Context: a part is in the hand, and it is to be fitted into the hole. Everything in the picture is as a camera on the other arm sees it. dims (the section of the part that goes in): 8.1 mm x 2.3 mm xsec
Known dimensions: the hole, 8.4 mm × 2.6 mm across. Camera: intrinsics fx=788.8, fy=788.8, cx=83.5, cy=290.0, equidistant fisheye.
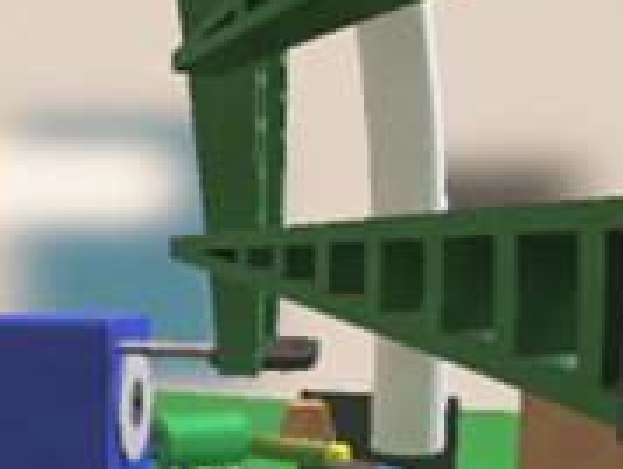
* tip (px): (118, 347)
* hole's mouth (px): (137, 402)
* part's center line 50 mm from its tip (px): (318, 353)
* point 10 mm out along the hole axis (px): (172, 404)
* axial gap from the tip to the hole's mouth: 0.2 mm
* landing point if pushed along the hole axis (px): (117, 347)
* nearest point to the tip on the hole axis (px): (138, 402)
